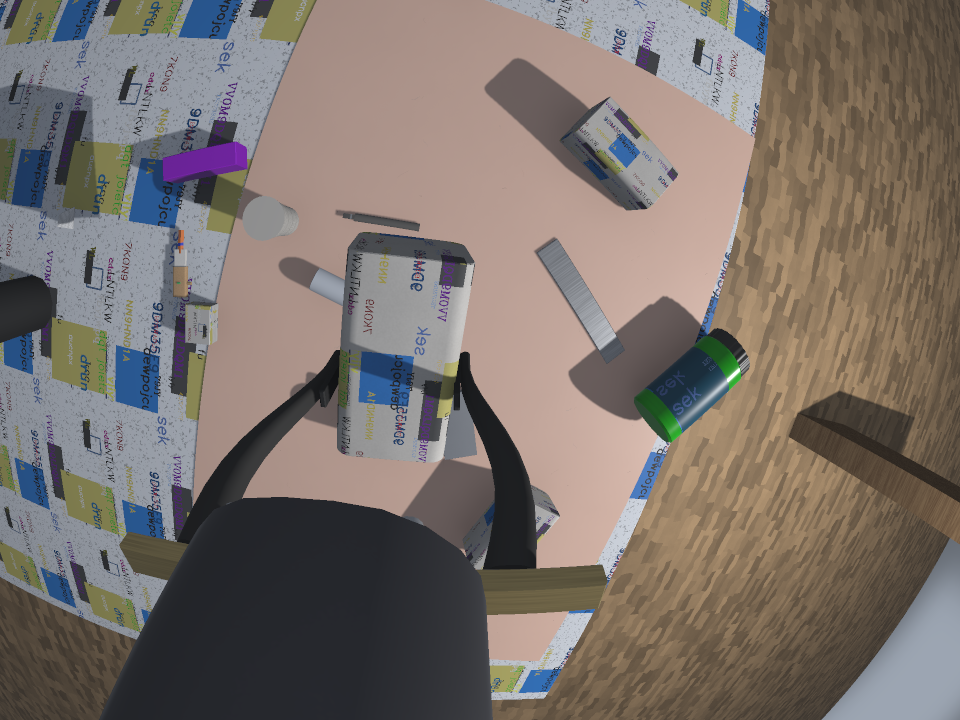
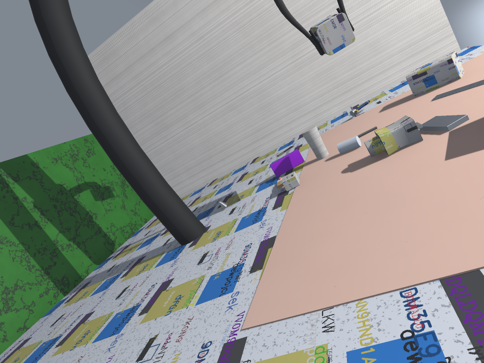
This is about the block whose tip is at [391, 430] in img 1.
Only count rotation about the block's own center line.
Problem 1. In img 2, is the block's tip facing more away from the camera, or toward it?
toward

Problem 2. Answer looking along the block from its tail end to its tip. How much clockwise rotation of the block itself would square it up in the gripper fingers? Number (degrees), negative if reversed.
6

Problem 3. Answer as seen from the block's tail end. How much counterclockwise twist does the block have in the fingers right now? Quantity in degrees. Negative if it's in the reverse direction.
6
